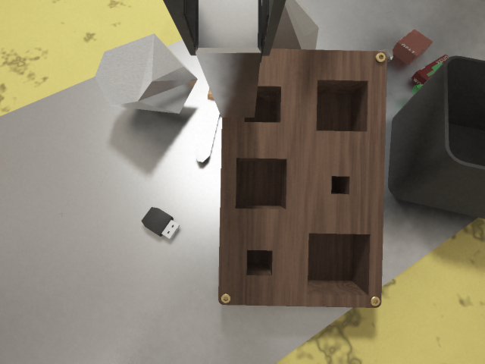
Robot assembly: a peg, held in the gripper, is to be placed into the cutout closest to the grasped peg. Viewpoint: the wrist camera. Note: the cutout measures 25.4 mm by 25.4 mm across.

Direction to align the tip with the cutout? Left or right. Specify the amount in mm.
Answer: Right, 17.2 mm
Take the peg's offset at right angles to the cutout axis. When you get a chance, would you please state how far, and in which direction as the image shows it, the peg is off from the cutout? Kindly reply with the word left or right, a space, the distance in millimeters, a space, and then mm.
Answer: left 17.2 mm
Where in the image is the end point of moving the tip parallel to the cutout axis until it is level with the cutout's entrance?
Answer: (237, 104)
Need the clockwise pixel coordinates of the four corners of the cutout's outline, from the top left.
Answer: (245, 85), (281, 86), (280, 122), (244, 121)
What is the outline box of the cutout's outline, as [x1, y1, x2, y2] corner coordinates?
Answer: [244, 85, 281, 122]
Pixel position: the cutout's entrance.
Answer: (262, 104)
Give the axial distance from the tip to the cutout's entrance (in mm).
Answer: 7.2 mm
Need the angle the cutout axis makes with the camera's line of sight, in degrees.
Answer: 16.9 deg
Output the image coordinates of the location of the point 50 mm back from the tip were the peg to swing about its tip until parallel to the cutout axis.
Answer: (236, 70)
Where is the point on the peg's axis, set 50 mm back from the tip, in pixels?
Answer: (234, 70)
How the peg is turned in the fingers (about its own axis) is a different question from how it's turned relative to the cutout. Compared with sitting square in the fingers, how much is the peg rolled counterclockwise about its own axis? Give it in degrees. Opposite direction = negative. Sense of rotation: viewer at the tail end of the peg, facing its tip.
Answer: 0.0
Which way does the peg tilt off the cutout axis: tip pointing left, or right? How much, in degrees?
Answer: Right, 1.5 deg
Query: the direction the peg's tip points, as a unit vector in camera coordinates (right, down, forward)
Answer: [0.02, -0.01, 1.00]
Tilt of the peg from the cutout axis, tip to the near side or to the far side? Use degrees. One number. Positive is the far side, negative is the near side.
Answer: 0.2
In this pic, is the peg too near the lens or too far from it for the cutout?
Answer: Too near
